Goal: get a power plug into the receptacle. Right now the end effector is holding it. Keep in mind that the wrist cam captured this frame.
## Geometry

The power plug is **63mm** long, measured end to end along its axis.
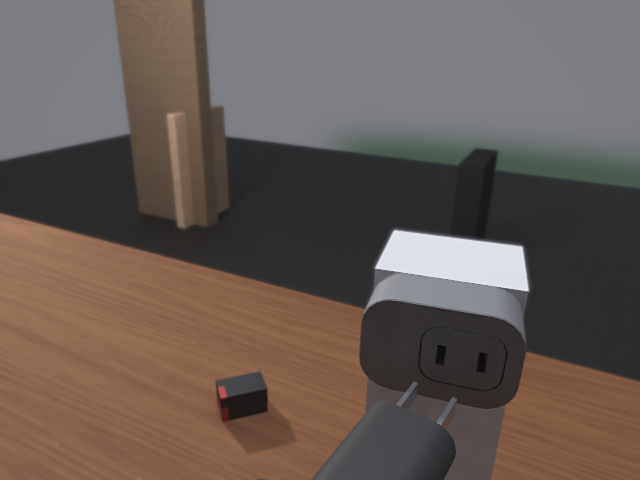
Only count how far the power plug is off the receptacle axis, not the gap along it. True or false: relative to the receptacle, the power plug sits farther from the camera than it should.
True
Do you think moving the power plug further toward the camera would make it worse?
No
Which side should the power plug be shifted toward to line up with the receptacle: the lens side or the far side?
the lens side
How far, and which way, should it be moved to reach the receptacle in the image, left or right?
6.5 mm right
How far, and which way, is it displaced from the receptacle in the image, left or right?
6.5 mm left
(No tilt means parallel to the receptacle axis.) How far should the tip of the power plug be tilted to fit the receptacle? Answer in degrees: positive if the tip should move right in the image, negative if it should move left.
-16.1°
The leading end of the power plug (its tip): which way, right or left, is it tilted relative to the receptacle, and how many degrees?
Right, 16.1°
